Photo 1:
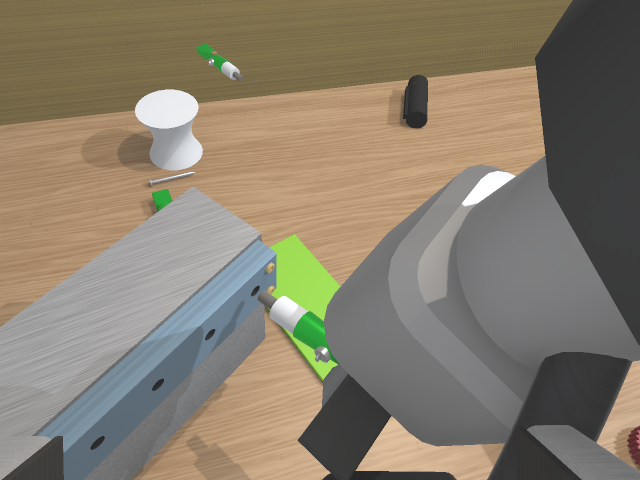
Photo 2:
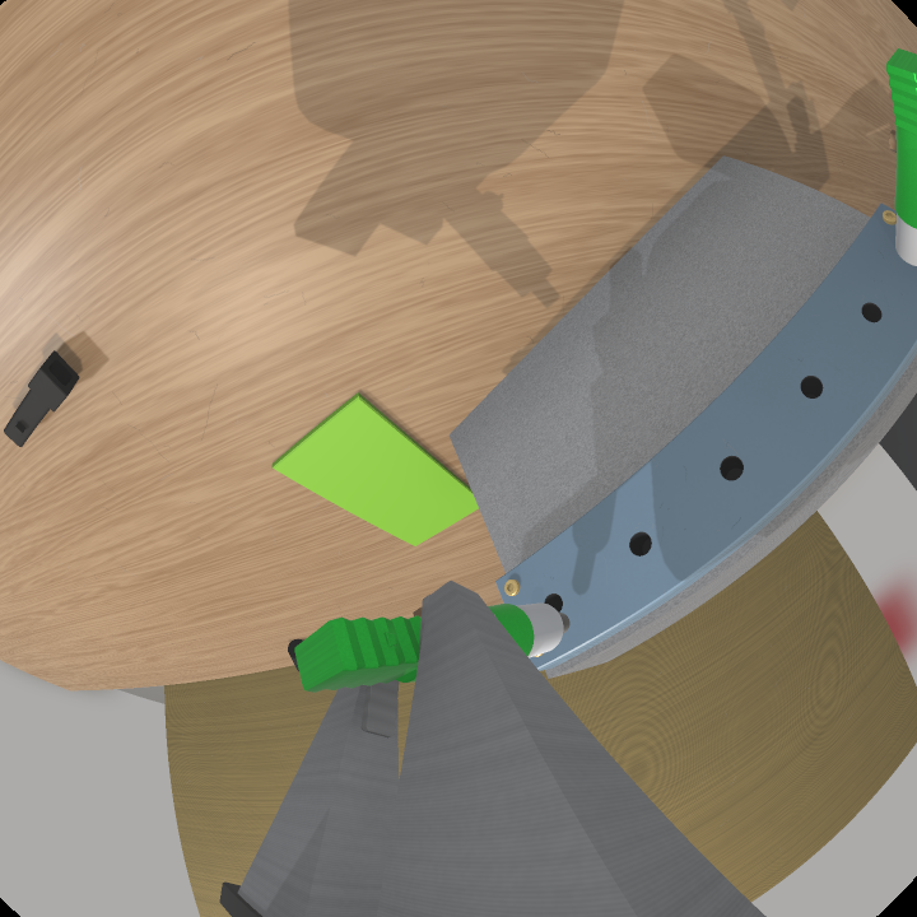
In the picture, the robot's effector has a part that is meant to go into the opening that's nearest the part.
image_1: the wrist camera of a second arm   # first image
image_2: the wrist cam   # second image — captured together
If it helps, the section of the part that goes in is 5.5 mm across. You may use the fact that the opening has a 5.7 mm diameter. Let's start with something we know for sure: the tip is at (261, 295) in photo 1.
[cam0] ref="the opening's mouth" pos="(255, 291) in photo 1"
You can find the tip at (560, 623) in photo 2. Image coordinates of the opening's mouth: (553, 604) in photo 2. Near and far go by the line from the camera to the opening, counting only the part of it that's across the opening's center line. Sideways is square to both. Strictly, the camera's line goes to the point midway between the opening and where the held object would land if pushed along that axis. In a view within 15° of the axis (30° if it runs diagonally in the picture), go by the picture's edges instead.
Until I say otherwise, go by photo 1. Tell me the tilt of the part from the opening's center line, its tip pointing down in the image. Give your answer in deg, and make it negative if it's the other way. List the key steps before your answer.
Tip at (261, 295)
30 mm back along its center line: (314, 332)
If it were straight, that would be at (314, 335)
The difference has a component of 2.0 px up in the image
At about 2.4 px/mm, that's 2.0 / 2.4 = 0.8 mm
Its back end leans asin(0.8 / 30) = 2° that way, so its tip points down in the image
Final answer: 2
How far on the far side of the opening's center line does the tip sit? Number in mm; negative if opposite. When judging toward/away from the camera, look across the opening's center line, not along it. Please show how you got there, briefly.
Photo 1: tip at (261, 295), opening at (255, 291)
Photo 2: tip at (560, 623), opening at (553, 604)
Let g be the gap along the axis, d the offset away from photo 1's camera, and s the offset downward in photo 1
s ≈ 0.0 mm
In photo 1 it looks 3.4 mm out along the axis: 0.93 g + 0.37 d = 3.4
In photo 2 it looks 4.8 mm across the axis (down is positive): -0.59 d - 0.81 s = 4.8
Solving: g = 6.9 mm, d = -8.1 mm
Final answer: -8.1
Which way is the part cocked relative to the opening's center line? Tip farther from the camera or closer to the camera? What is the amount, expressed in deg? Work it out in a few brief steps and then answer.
If it were straight, the part would be seen about 69° from end-on
It's seen about 64° from end-on
Its back end leans 69 - 64 = 5° closer to the camera, so its tip points farther from the camera
Final answer: Farther, 5 degrees
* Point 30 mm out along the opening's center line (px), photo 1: (305, 328)
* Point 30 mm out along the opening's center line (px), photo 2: (480, 601)
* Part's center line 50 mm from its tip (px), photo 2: (405, 651)
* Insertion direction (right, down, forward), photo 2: [0.72, 0.31, 0.62]
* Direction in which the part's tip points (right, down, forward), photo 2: [0.68, 0.25, 0.69]
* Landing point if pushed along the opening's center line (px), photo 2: (573, 622)
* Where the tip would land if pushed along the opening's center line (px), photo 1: (249, 287)
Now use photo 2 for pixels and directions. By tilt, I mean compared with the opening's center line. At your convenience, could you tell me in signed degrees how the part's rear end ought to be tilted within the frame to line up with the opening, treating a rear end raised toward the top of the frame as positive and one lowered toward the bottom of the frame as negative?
+5°
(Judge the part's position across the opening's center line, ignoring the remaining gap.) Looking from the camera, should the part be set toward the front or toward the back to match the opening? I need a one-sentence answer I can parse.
It should be set toward the back.
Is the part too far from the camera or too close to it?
Too close to the camera, by 6.4 mm.
